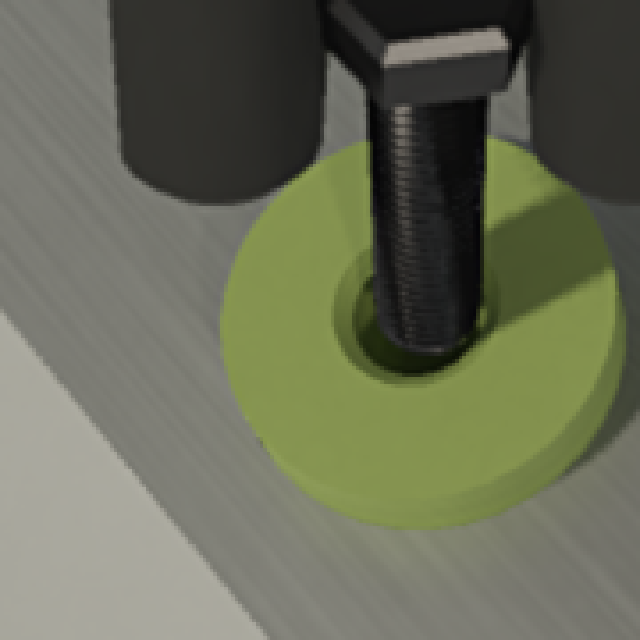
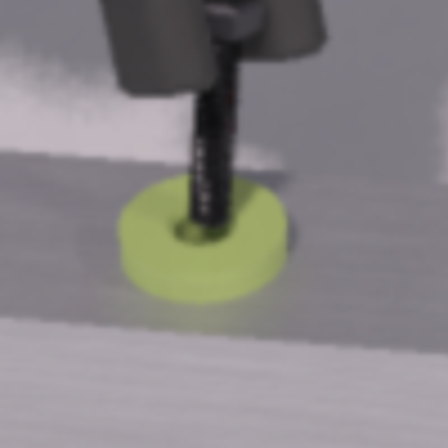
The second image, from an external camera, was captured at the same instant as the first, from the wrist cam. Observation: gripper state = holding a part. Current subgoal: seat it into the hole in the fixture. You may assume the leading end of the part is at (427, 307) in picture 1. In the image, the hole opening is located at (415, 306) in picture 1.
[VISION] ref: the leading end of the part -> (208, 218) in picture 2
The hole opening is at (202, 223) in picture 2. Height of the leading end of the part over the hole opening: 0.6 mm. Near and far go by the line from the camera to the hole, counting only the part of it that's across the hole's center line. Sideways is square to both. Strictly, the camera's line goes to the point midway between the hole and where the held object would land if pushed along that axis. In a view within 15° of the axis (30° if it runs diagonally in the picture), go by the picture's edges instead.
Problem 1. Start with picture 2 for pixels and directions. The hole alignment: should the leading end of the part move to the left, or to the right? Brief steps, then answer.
Bottom at (208, 218), hole at (202, 223)
Gap along the axis ≈ 0.6 mm
Pushed straight in, it lands at (208, 222)
Its miss has a component of 6.6 px to the right
Scale that way ≈ 9.12 px/mm
Offset = 6.6 / 9.12 = 0.7 mm
Answer: left
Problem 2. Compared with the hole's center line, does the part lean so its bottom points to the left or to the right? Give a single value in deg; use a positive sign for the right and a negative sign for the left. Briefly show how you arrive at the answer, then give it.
Bottom at (208, 218)
20 mm back along its center line: (218, 55)
If it were straight, that would be at (198, 69)
The difference has a component of 21.9 px to the right
At about 9.35 px/mm, that's 21.9 / 9.35 = 2.3 mm
Its tail end leans asin(2.3 / 20) = 7° that way, so its bottom points to the left
Answer: -7
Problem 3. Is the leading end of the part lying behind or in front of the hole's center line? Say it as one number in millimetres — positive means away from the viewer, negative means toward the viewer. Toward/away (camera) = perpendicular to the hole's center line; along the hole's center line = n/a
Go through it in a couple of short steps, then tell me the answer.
Picture 2: bottom at (208, 218), hole at (202, 223)
Picture 1: bottom at (427, 307), hole at (415, 306)
Let g be the gap along the axis, d the offset away from picture 2's camera, and s the offset to the right in picture 2
s ≈ 0.7 mm
In picture 2 it looks 0.5 mm out along the axis: 0.8 g + 0.6 d = 0.5
In picture 1 it looks 0.5 mm across the axis (right is positive): 0.85 d + 0.53 s = 0.5
Solving: g = 0.5 mm, d = 0.2 mm
Answer: 0.2
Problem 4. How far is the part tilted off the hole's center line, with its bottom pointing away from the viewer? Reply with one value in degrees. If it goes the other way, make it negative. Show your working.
If it were straight, the part would be seen about 53° from end-on
It's seen about 61° from end-on
Its tail end leans 61 - 53 = 8° away from the viewer, so its bottom points toward the viewer
Answer: -8
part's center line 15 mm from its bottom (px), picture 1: (427, 137)
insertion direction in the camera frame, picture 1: [0.18, 0.53, 0.83]
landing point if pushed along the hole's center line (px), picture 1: (429, 312)
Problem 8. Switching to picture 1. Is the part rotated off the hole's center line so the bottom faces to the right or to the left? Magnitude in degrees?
10° left
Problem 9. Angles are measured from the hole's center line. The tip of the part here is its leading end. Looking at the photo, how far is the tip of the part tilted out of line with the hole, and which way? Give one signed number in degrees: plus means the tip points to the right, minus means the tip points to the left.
-10°
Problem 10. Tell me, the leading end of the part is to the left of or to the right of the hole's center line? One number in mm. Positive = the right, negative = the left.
0.5
